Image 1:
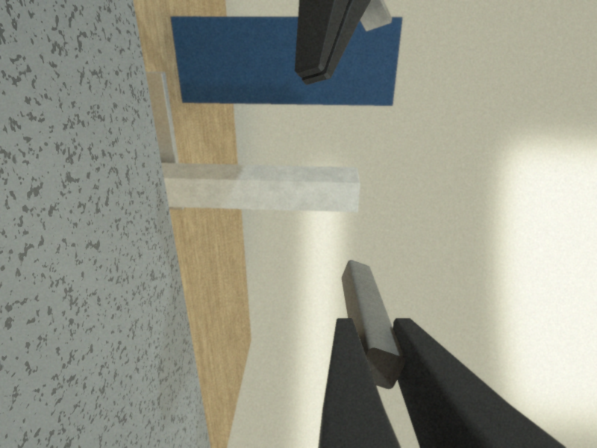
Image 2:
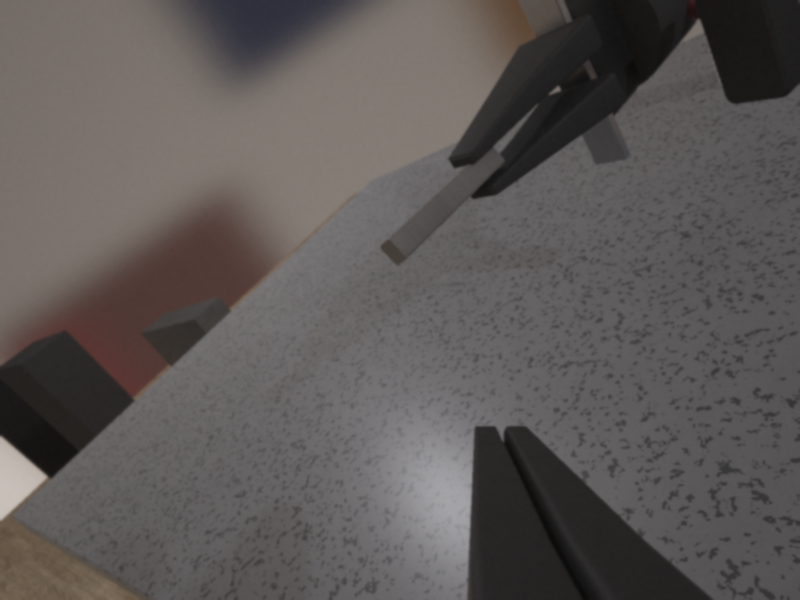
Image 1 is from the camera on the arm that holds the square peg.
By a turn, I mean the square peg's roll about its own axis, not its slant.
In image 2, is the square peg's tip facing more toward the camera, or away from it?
toward
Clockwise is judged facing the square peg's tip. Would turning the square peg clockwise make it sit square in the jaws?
yes
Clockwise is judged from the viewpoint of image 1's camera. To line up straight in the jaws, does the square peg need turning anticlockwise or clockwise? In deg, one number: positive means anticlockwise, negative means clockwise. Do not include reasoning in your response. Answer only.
20
